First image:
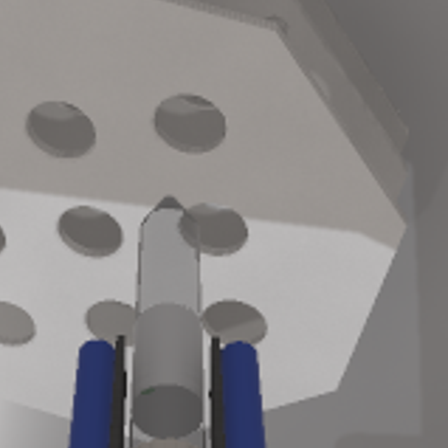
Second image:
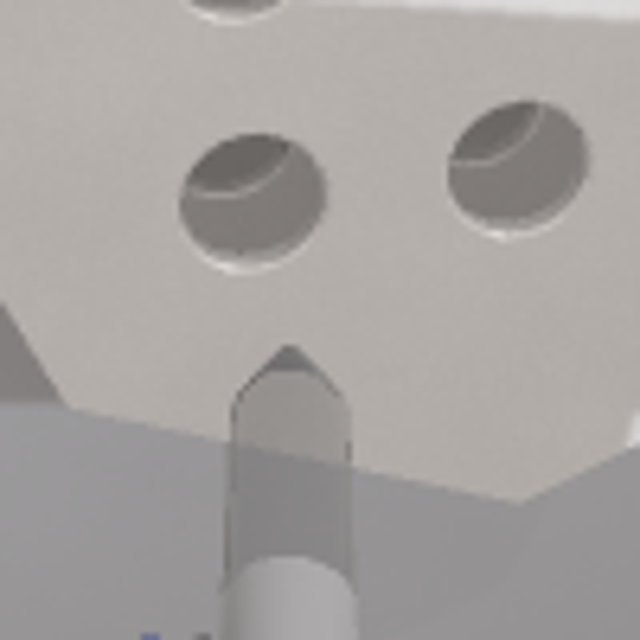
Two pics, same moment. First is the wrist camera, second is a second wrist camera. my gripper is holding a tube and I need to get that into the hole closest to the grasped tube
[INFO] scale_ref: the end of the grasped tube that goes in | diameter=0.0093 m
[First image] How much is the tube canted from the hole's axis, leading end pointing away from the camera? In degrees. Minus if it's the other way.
7

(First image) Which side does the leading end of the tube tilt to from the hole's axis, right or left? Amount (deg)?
9 deg left

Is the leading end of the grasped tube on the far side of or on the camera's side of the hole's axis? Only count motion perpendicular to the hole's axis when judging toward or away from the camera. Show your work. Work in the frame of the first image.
The first image: leading end at (169, 201), hole at (189, 126)
The second image: leading end at (290, 356), hole at (253, 203)
Let g be the gap along the axis, d the offset away from the first image's camera, and s the offset to the right in the first image
s ≈ 0.2 mm
In the first image it looks 12.5 mm out along the axis: 0.62 g + 0.79 d = 12.5
In the second image it looks 12.6 mm out along the axis: 0.48 g - 0.69 d - 0.54 s = 12.6
Solving: g = 23.1 mm, d = -2.3 mm
Answer: camera's side
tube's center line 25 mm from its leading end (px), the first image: (168, 304)
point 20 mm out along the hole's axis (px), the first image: (169, 198)
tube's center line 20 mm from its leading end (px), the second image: (288, 515)
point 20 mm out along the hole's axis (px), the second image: (294, 314)
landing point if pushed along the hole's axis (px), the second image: (242, 224)
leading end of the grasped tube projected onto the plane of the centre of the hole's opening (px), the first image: (193, 117)
